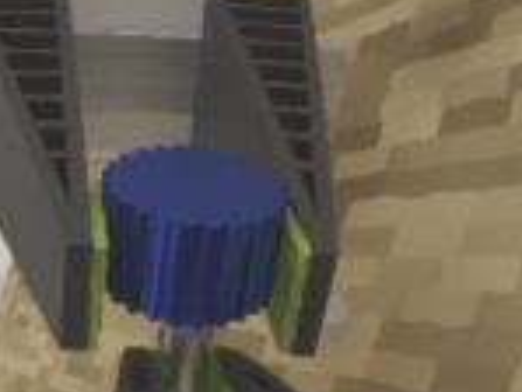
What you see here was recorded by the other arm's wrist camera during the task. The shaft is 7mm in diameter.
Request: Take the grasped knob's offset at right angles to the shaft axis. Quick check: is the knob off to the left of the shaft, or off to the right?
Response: It's off to the left.
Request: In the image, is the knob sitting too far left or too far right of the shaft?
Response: Left
